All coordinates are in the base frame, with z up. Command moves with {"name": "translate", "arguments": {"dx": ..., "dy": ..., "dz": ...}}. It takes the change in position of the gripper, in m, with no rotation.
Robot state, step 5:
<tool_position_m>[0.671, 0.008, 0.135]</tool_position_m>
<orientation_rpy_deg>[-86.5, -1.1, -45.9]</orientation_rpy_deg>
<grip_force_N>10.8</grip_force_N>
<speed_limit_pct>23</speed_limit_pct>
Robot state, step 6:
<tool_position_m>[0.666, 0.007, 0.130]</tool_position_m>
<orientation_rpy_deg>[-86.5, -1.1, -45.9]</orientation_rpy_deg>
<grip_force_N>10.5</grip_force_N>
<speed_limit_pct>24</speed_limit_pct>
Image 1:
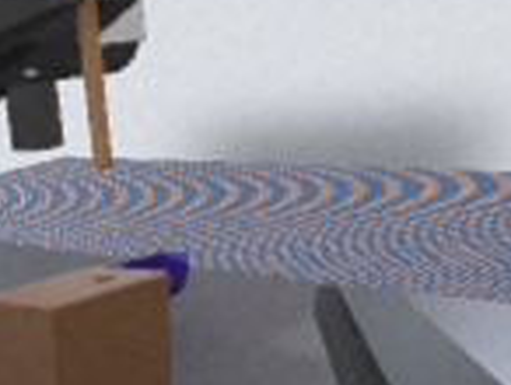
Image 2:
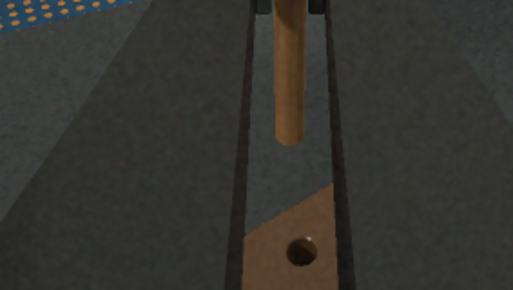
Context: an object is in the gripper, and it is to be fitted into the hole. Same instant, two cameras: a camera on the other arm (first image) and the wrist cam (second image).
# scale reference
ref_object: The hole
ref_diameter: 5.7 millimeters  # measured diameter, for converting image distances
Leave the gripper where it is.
{"name": "translate", "arguments": {"dx": 0.000, "dy": 0.000, "dz": 0.000}}
